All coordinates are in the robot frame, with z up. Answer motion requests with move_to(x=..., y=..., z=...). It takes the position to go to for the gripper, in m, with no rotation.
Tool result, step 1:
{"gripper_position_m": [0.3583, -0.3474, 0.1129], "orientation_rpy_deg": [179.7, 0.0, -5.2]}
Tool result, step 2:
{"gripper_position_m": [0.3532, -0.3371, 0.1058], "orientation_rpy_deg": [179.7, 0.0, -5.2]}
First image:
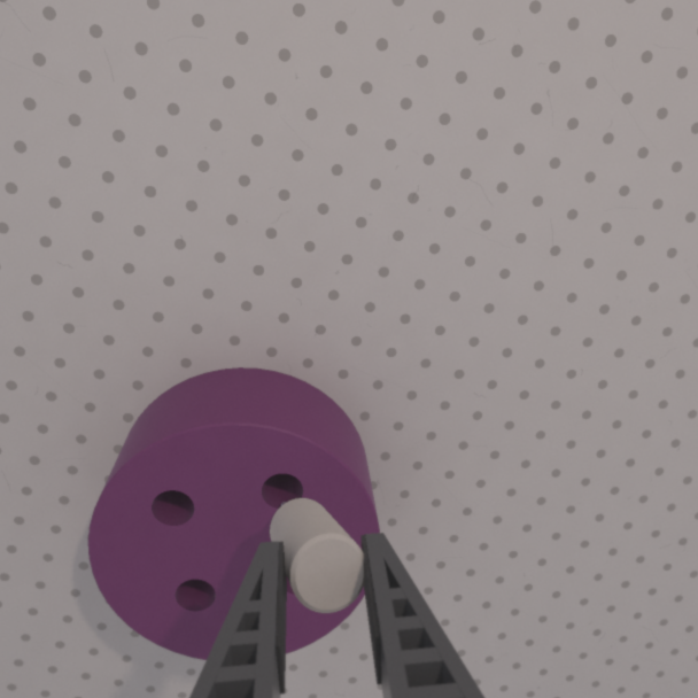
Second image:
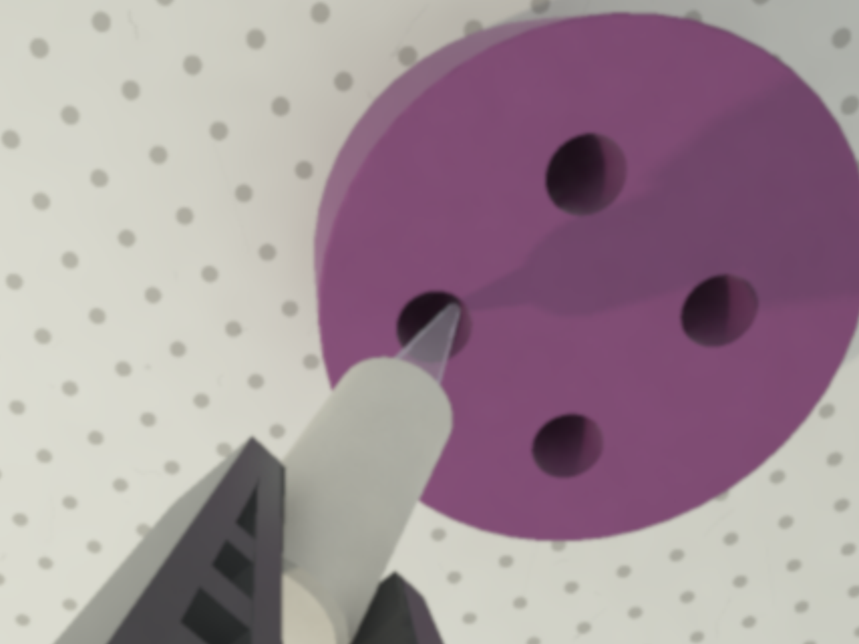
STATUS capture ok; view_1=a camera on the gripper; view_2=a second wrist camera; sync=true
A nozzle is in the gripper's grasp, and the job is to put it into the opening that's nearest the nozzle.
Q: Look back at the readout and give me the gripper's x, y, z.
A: [0.3532, -0.3371, 0.1058]
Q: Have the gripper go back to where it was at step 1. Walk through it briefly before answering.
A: Now at [0.3532, -0.3371, 0.1058]
Move by [0.0051, -0.0103, 0.0071]
x: 0.3532 + 0.0051 = 0.3583
y: -0.3371 - 0.0103 = -0.3474
z: 0.1058 + 0.0071 = 0.1129
Final answer: move_to(x=0.3583, y=-0.3474, z=0.1129)
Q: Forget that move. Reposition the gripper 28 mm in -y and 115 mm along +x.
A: move_to(x=0.4682, y=-0.3651, z=0.1058)
